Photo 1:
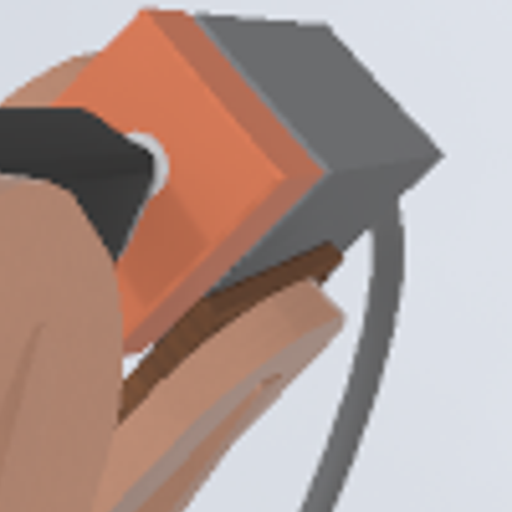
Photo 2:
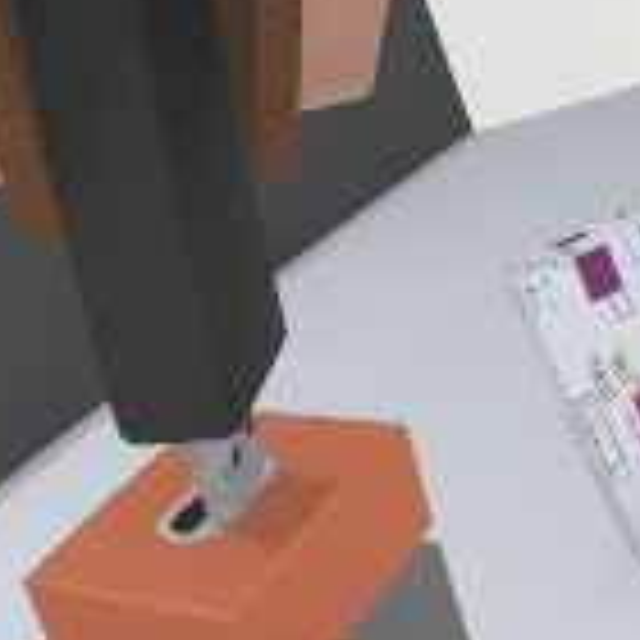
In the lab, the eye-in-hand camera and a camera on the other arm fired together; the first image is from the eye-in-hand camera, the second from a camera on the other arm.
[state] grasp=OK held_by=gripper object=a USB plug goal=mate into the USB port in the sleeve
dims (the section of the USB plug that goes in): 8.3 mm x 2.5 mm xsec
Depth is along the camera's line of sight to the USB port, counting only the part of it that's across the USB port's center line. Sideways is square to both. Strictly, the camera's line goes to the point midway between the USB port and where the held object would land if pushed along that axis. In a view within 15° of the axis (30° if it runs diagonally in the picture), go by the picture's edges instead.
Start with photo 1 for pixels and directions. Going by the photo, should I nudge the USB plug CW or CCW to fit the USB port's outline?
Nudge it 19° CW.

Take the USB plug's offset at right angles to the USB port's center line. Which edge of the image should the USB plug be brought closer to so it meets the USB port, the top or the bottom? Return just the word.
top

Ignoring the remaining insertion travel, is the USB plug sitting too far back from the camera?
No.

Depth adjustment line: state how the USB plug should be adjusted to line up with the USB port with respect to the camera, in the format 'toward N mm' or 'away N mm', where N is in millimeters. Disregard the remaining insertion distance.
away 1.2 mm

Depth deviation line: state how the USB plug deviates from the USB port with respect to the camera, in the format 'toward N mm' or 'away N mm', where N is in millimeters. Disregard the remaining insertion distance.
toward 1.2 mm
